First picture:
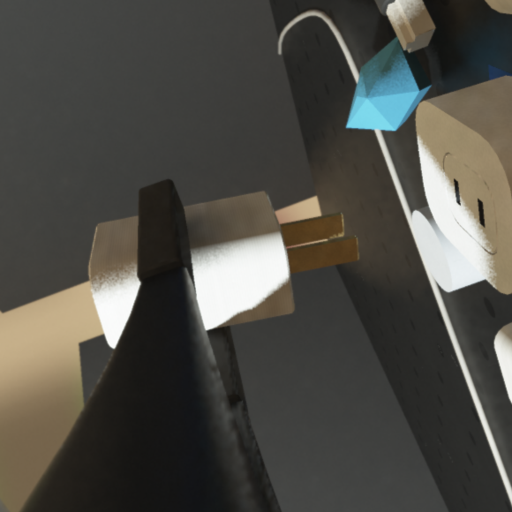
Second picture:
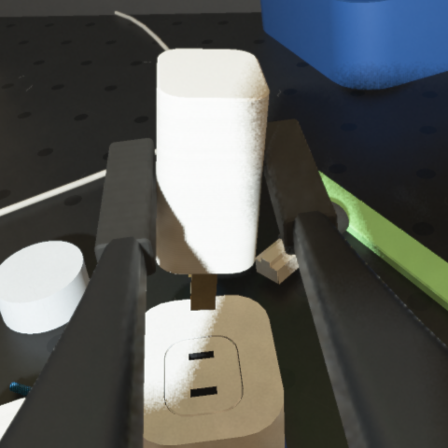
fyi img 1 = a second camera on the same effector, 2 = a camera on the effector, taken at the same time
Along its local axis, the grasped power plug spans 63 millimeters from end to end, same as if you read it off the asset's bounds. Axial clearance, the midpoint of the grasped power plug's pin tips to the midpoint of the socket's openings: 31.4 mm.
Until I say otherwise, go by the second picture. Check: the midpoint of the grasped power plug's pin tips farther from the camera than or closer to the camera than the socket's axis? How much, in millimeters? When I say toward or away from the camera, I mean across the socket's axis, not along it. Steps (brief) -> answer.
The second picture: tip at (201, 292), socket at (202, 373)
The first picture: tip at (350, 235), socket at (468, 202)
Let g be the gap along the axis, d the offset away from the second picture's camera, and s the offset to the right in the second picture
s ≈ 1.8 mm
In the second picture it looks 19.5 mm out along the axis: 0.66 g + 0.75 d - 0.01 s = 19.5
In the first picture it looks 28.6 mm out along the axis: 0.94 g + 0.3 d - 0.18 s = 28.6
Solving: g = 31.2 mm, d = -1.5 mm
Answer: Closer, 1.5 mm
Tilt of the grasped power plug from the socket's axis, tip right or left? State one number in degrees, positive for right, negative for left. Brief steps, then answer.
Tip at (201, 292)
50 mm back along its center line: (208, 122)
If it were straight, that would be at (186, 125)
The difference has a component of 22.8 px right
At about 4.33 px/mm, that's 22.8 / 4.33 = 5.3 mm
Its tail end leans asin(5.3 / 50) = 6° that way, so its tip points left
Answer: -6
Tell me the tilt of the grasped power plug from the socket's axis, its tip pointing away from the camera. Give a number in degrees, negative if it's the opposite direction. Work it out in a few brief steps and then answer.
Tip at (201, 292)
50 mm back along its center line: (208, 122)
If it were straight, that would be at (186, 125)
The difference has a component of 1.4 px farther from the camera
At about 2.02 px/mm, that's 1.4 / 2.02 = 0.7 mm
Its tail end leans asin(0.7 / 50) = 1° that way, so its tip points closer to the camera
Answer: -1
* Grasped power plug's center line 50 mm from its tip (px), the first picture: (154, 273)
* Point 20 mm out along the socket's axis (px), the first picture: (392, 225)
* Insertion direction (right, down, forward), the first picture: [0.96, -0.29, -0.03]
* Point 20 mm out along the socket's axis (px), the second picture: (197, 320)
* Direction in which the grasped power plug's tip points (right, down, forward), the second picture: [-0.06, 0.91, 0.40]
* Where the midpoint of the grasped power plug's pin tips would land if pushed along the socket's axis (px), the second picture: (209, 376)
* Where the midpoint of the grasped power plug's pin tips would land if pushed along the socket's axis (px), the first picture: (471, 198)
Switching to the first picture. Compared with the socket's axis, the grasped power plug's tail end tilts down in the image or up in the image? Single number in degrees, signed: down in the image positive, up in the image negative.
-6
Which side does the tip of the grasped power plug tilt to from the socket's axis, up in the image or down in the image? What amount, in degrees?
Down, 6°
